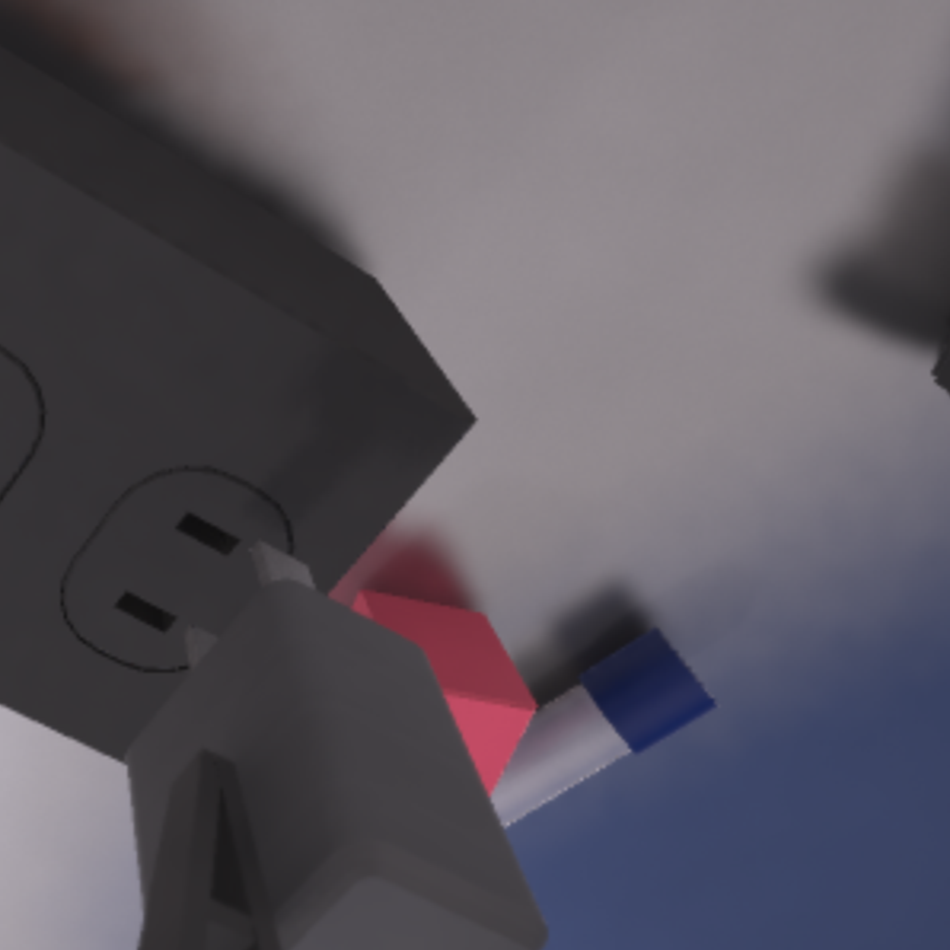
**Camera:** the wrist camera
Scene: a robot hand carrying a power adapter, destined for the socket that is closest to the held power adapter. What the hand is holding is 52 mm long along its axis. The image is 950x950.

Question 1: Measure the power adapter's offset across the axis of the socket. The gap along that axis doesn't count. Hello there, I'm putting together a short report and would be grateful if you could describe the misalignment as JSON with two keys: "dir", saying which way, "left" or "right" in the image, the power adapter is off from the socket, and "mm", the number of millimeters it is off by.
{"dir": "right", "mm": 6.6}
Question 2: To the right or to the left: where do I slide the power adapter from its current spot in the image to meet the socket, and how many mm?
To the left, 6.6 mm
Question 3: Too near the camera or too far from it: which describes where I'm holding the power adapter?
Too near the camera.
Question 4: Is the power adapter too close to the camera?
Yes.
